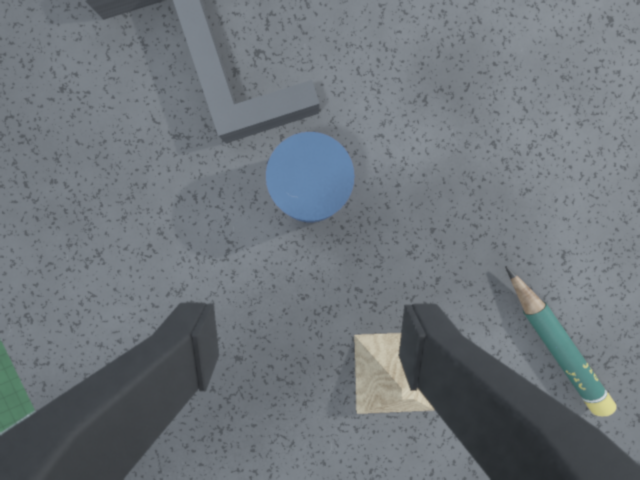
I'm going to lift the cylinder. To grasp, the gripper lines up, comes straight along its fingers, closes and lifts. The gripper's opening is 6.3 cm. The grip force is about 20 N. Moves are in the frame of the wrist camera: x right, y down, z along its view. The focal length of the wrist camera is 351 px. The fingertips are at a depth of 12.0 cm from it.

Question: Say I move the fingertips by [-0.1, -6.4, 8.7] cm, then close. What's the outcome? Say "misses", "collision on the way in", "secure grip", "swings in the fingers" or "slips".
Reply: secure grip

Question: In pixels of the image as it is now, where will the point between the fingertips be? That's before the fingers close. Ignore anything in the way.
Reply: [312, 183]

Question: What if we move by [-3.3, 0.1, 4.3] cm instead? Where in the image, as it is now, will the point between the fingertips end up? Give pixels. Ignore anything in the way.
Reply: [242, 308]

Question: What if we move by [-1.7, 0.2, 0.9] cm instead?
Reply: [262, 328]

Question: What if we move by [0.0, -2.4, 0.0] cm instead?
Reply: [309, 259]
